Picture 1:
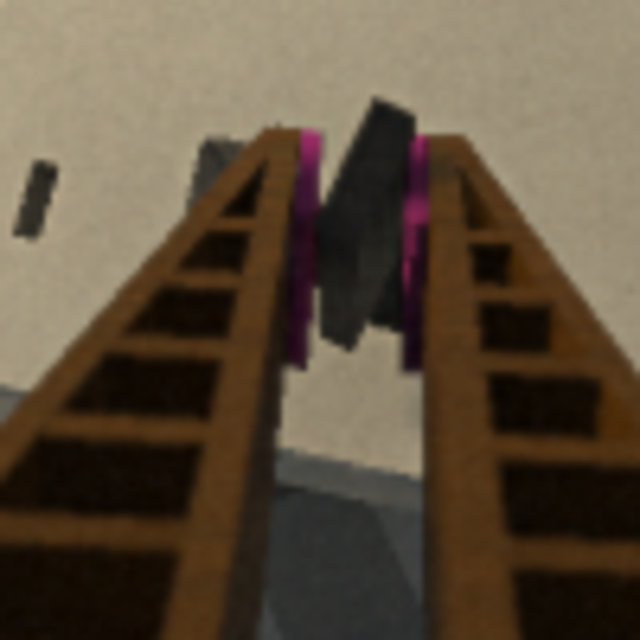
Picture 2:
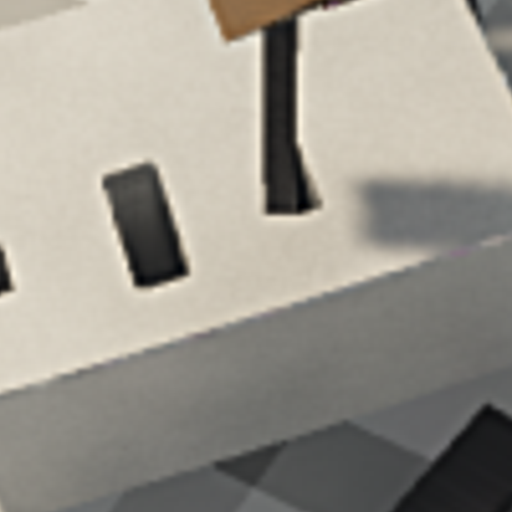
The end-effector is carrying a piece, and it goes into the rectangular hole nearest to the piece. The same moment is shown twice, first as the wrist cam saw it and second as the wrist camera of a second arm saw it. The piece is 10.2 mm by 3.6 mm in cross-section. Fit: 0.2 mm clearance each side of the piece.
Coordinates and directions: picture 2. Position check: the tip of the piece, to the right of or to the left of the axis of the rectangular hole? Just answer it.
Left
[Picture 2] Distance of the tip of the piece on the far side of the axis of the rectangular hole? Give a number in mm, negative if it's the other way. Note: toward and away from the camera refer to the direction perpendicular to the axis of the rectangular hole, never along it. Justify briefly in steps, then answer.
Picture 2: bottom at (278, 180), rectangular hole at (294, 178)
Picture 1: bottom at (359, 291), rectangular hole at (397, 271)
Let g be the gap along the axis, d the offset away from picture 2's camera, and s the offset to the right in picture 2
s ≈ -1.9 mm
In picture 2 it looks 0.2 mm out along the axis: 0.63 g + 0.78 d = 0.2
In picture 1 it looks -3.9 mm across the axis (right is positive): 0.73 d + 0.69 s = -3.9
Solving: g = 4.7 mm, d = -3.5 mm
Answer: -3.5
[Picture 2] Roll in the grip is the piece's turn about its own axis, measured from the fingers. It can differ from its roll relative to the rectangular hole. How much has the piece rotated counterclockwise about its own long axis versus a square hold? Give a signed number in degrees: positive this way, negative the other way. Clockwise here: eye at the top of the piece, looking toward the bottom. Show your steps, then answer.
Across its bottom, its midline runs from (262, 180) to (293, 179)
Square in the fingers, that would run from (263, 185) to (292, 175)
So it's rolled about 23° clockwise
Answer: -23
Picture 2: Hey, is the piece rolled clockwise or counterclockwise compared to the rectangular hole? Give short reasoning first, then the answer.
Across its bottom, its midline runs from (262, 180) to (293, 179)
Matched to the rectangular hole, that would run from (262, 183) to (293, 177)
So it's rolled about 14° clockwise
Answer: Clockwise
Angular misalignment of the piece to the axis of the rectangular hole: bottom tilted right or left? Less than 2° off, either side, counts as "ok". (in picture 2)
Left
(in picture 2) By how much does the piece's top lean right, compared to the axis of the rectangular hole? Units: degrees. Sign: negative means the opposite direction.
8
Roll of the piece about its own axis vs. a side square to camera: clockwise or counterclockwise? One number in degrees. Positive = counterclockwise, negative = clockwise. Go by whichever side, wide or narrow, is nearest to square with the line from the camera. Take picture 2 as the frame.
3
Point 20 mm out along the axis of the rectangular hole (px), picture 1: (371, 219)
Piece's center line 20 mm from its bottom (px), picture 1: (361, 248)
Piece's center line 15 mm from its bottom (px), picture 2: (278, 91)
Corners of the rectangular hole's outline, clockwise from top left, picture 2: (265, 150), (298, 140), (324, 207), (291, 217)
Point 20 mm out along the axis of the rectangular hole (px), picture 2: (271, 66)
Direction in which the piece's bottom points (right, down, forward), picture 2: [-0.05, 0.75, 0.66]
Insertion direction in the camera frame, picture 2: [0.09, 0.72, 0.69]
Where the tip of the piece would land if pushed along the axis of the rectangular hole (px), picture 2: (283, 205)
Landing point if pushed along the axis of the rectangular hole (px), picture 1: (366, 302)
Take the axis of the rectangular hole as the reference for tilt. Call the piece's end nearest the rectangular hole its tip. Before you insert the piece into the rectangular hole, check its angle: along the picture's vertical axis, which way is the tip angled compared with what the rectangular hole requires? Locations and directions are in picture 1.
Up
